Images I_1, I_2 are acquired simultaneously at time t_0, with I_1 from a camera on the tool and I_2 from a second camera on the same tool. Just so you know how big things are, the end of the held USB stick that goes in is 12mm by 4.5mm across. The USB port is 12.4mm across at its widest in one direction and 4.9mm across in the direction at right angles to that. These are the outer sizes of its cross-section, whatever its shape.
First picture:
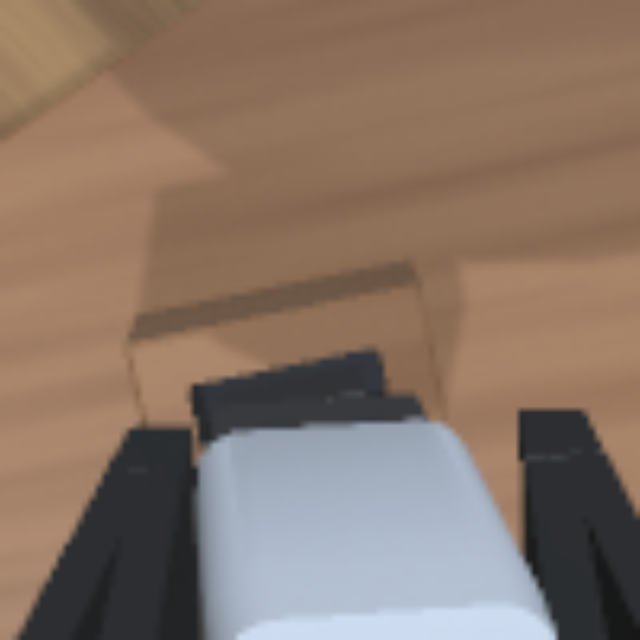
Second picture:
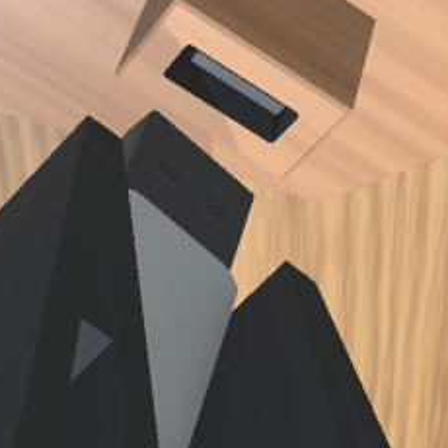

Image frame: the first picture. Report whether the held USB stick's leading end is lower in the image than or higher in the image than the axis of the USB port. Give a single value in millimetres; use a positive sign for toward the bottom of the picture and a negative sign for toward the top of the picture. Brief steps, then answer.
Leading end at (317, 435), USB port at (291, 404)
Gap along the axis ≈ 11.2 mm
Pushed straight in, it lands at (316, 403)
Its miss has a component of 0.9 px toward the top of the picture
Scale that way ≈ 15.49 px/mm
Offset = 0.9 / 15.49 = 0.1 mm
Answer: -0.1
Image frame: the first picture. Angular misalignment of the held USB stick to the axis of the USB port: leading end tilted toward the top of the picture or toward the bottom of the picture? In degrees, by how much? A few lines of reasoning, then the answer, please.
Leading end at (317, 435)
30 mm back along its center line: (362, 594)
If it were straight, that would be at (324, 554)
The difference has a component of 41.2 px toward the bottom of the picture
At about 20.83 px/mm, that's 41.2 / 20.83 = 2.0 mm
Its back end leans asin(2.0 / 30) = 4° that way, so its leading end points toward the top of the picture
Answer: up, 4°
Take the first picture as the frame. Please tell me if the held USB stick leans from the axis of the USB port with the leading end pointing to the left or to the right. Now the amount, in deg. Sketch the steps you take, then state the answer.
Leading end at (317, 435)
30 mm back along its center line: (362, 594)
If it were straight, that would be at (324, 554)
The difference has a component of 38.0 px to the right
At about 21.44 px/mm, that's 38.0 / 21.44 = 1.8 mm
Its back end leans asin(1.8 / 30) = 3° that way, so its leading end points to the left
Answer: left, 3°
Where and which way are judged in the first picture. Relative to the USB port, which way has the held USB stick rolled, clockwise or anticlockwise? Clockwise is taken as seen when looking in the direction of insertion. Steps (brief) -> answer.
Across its leading end, its midline runs from (215, 442) to (418, 429)
Matched to the USB port, that would run from (218, 456) to (417, 414)
So it's rolled about 9° clockwise
Answer: clockwise
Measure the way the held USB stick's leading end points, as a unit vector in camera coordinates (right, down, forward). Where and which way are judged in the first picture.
[-0.10, -0.25, 0.96]
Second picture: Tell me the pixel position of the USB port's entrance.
(231, 94)
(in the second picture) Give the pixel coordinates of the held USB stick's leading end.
(190, 164)
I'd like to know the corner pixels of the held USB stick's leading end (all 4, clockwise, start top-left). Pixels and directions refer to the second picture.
(122, 133), (155, 106), (256, 194), (223, 219)
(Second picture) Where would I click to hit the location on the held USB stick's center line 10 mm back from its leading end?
(161, 235)
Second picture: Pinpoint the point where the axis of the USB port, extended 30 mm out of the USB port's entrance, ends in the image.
(149, 332)
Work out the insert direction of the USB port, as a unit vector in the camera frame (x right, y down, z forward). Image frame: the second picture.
[0.25, -0.67, 0.70]
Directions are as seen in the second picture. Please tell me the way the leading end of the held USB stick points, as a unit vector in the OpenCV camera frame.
[0.25, -0.61, 0.76]
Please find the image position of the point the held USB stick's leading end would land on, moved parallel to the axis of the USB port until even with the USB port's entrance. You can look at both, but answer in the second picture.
(218, 84)
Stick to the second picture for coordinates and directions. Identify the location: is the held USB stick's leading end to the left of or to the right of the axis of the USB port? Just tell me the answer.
left
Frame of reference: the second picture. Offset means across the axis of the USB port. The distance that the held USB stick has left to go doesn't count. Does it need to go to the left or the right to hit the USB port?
right
